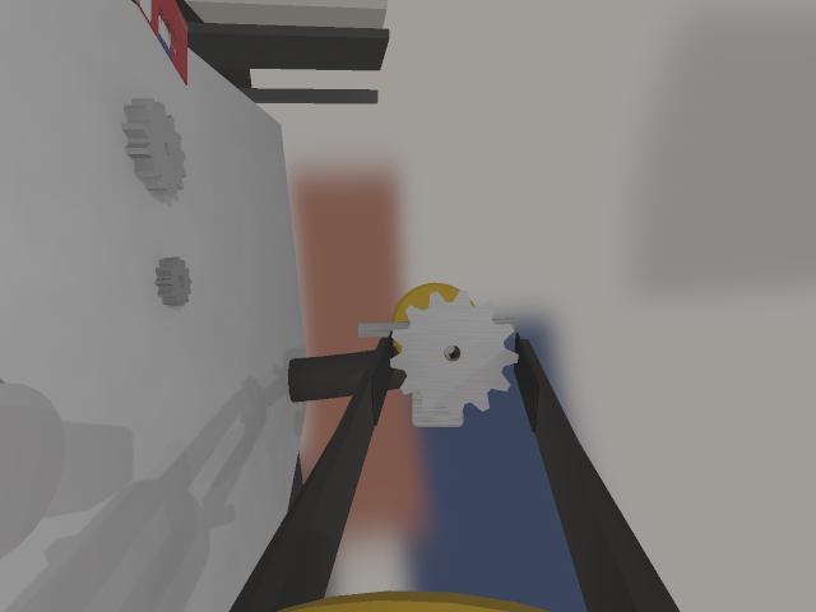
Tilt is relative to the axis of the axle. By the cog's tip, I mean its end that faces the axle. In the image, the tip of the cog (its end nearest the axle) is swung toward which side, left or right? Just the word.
right
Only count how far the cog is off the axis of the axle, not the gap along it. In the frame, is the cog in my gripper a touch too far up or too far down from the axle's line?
up
